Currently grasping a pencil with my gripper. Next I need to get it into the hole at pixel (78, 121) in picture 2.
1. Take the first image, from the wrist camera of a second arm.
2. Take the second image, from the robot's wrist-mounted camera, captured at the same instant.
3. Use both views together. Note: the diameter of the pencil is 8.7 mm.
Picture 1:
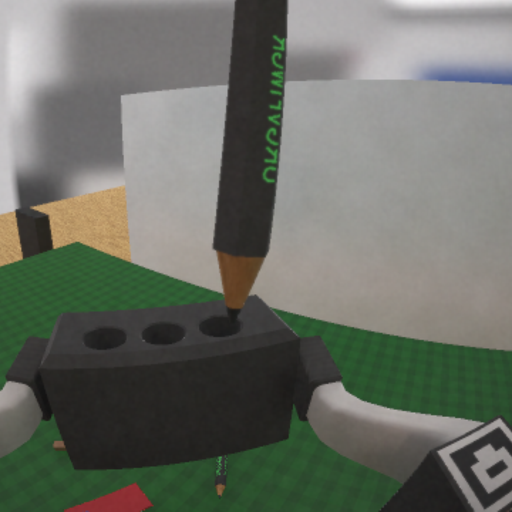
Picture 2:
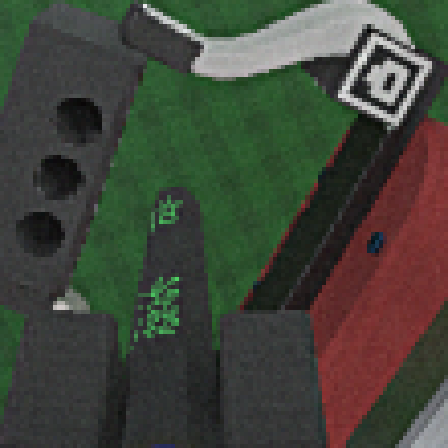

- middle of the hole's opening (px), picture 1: x=220, y=325
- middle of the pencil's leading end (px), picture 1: x=231, y=322
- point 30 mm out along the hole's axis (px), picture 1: x=216, y=194
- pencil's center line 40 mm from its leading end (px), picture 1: x=259, y=54
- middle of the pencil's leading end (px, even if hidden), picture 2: x=175, y=197
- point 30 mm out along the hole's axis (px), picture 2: x=53, y=161
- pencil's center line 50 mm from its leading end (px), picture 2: x=173, y=259
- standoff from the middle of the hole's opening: 13.3 mm
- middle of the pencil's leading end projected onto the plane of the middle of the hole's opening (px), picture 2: x=178, y=176
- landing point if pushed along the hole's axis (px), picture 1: x=231, y=388
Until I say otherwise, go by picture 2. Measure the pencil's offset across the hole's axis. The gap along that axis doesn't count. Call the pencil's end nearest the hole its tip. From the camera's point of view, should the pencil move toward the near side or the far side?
Toward the near side.
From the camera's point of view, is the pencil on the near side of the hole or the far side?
The far side.
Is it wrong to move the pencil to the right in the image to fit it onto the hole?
Yes
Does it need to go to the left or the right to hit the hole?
left
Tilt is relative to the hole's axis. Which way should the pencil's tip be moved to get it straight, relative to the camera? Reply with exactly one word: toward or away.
toward
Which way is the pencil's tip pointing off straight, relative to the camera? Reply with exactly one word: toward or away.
away
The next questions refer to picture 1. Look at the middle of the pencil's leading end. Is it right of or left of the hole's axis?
right
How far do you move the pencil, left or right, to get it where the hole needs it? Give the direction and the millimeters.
2.1 mm left
